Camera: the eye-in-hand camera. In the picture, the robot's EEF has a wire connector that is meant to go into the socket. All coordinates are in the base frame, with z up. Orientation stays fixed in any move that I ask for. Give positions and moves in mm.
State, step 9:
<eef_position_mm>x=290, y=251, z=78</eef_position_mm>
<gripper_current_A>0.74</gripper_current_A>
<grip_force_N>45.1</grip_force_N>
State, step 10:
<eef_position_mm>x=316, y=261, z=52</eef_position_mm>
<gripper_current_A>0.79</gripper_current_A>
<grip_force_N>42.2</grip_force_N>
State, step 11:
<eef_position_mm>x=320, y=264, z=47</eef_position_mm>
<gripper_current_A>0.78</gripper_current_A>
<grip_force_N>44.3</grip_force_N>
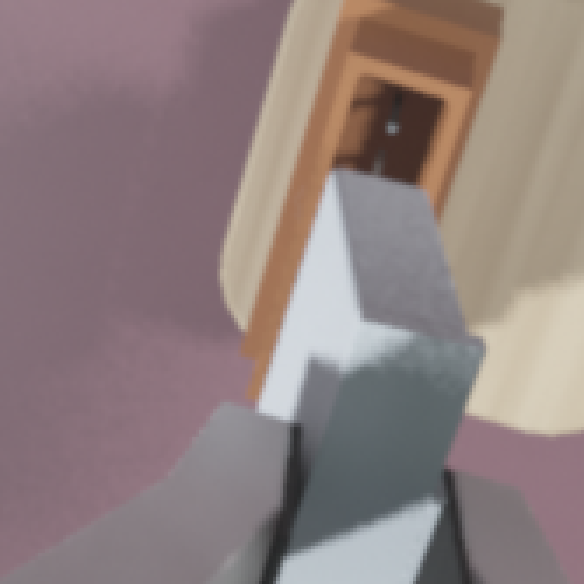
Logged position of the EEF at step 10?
x=316, y=261, z=52

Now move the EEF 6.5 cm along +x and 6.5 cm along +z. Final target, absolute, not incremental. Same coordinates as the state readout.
x=385, y=264, z=112
